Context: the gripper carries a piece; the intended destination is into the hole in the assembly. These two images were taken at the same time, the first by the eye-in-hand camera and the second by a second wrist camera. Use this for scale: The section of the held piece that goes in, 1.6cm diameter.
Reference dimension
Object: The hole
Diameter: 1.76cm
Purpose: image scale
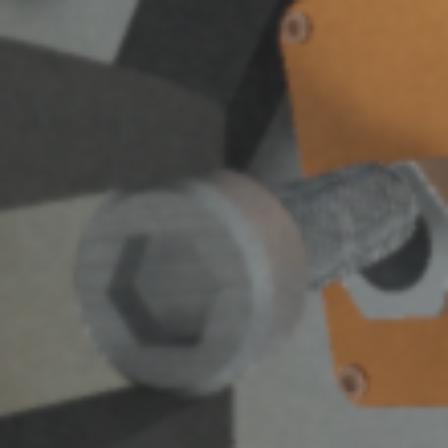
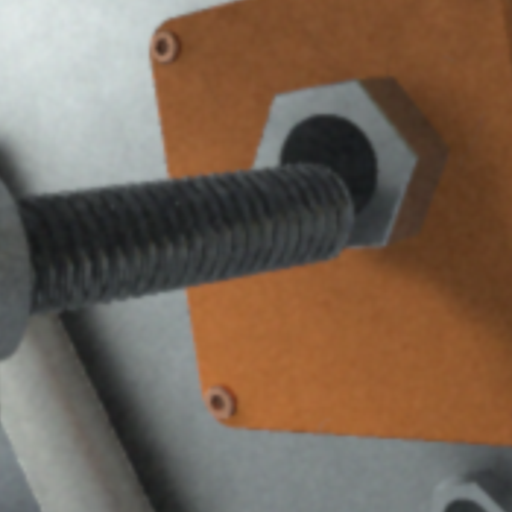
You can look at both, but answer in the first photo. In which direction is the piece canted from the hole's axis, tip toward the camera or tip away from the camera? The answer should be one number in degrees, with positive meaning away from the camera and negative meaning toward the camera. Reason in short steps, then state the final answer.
If it were straight, the piece would be seen about 36° from end-on
It's seen about 21° from end-on
Its tail end leans 36 - 21 = 15° toward the camera, so its tip points away from the camera
Answer: +15
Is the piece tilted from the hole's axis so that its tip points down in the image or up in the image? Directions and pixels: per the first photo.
Up
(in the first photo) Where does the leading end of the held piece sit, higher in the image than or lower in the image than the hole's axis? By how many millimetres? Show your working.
Tip at (374, 207), hole at (387, 242)
Gap along the axis ≈ 3.4 mm
Pushed straight in, it lands at (385, 205)
Its miss has a component of 37.0 px up in the image
Scale that way ≈ 5.84 px/mm
Offset = 37.0 / 5.84 = 6.3 mm
Answer: Higher, 6.3 mm
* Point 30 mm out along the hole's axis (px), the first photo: (273, 272)
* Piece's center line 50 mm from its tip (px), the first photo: (243, 258)
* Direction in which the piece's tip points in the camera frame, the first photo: [0.35, -0.07, 0.93]
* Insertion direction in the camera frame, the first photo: [0.60, -0.07, 0.80]
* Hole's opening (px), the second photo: (326, 168)
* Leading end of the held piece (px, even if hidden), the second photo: (318, 211)
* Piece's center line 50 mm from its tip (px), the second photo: (42, 253)
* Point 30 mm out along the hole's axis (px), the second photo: (220, 189)
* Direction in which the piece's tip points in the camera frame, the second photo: [0.84, -0.07, 0.54]
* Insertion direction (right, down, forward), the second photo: [0.65, -0.07, 0.75]
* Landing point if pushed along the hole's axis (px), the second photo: (329, 208)
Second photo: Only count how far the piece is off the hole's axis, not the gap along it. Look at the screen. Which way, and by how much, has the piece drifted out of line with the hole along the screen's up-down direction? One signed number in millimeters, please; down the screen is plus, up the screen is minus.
+6.3 mm
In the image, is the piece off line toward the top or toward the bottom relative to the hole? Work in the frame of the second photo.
Toward the bottom
